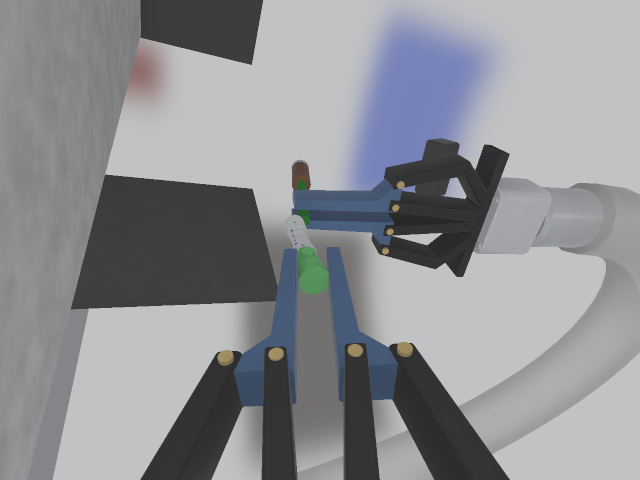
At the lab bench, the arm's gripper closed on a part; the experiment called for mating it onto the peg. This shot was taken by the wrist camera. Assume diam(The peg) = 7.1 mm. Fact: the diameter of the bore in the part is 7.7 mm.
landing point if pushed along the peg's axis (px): x=294, y=220
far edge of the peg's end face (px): x=304, y=226
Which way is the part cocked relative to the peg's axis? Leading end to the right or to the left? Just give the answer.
left
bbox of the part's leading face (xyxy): [284, 214, 303, 232]
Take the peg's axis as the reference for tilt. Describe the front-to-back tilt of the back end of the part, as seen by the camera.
Leaning toward the camera
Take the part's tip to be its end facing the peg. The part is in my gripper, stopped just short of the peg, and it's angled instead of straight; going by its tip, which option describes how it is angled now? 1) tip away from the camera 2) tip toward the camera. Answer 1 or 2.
1
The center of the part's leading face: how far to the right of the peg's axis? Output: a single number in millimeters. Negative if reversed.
-5.9
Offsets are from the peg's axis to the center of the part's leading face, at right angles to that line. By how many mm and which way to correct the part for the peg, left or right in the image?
5.9 mm right
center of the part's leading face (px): x=294, y=223
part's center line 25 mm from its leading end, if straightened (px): x=294, y=245
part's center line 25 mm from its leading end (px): x=301, y=243
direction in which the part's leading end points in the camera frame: [-0.21, -0.45, 0.87]
